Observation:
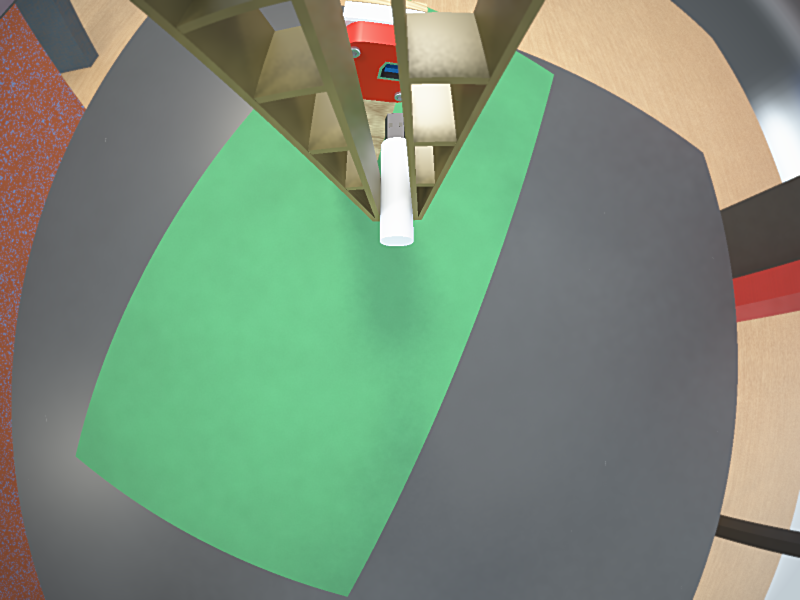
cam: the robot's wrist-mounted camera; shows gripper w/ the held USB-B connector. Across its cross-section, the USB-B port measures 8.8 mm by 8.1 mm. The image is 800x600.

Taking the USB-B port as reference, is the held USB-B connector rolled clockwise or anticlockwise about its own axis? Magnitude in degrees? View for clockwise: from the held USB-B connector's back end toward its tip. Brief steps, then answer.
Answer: Across its tip, its midline runs from (385, 119) to (407, 118)
Matched to the USB-B port, that would run from (385, 117) to (407, 120)
So it's rolled about 16° anticlockwise
Final answer: anticlockwise, 16°
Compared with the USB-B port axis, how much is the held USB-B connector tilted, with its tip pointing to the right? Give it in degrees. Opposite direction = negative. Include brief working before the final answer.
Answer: Tip at (396, 118)
30 mm back along its center line: (396, 190)
If it were straight, that would be at (397, 189)
The difference has a component of 0.5 px to the left
At about 3.09 px/mm, that's 0.5 / 3.09 = 0.2 mm
Its back end leans asin(0.2 / 30) = 0° that way
Final answer: 0
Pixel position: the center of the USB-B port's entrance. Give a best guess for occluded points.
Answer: (392, 71)
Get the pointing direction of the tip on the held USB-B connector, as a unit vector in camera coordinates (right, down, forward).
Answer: [-0.01, -0.99, 0.15]
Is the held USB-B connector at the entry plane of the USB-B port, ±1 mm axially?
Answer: no
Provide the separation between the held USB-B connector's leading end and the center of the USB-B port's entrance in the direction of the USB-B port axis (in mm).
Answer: 27.2 mm
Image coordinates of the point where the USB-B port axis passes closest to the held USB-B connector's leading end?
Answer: (392, 120)
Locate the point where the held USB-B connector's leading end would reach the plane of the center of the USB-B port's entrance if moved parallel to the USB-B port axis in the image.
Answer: (396, 69)
